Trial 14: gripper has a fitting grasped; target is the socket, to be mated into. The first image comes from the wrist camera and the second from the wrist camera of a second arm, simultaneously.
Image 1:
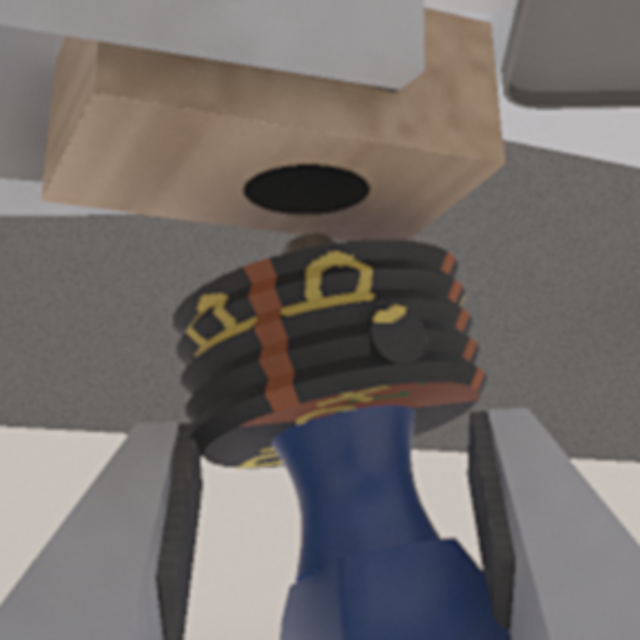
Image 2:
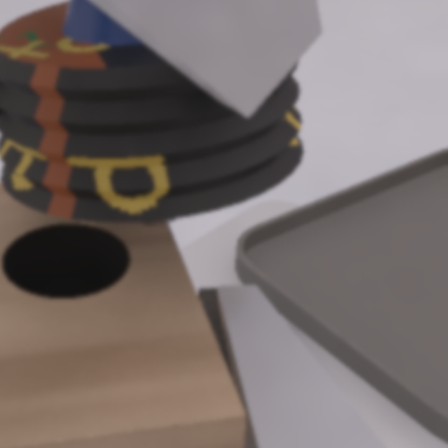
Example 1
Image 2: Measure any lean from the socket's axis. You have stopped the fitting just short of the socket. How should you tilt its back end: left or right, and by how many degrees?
Right, 6°
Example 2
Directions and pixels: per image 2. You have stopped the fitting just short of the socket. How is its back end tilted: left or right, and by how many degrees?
Left, 6°
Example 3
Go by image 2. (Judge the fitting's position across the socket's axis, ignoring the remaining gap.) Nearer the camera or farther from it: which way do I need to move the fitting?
Nearer the camera.
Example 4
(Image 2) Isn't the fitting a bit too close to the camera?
No
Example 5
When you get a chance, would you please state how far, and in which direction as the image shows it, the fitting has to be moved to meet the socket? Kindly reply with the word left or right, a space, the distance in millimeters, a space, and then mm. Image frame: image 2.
left 9 mm
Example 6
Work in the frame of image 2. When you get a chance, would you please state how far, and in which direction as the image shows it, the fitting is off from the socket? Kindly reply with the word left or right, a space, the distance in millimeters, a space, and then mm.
right 9 mm
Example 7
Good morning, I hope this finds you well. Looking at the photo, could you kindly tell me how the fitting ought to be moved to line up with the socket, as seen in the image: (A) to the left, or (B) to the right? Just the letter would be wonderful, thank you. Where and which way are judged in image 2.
A
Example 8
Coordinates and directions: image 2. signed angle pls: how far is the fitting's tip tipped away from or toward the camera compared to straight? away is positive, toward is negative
-8°
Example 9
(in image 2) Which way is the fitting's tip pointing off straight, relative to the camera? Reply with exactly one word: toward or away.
toward
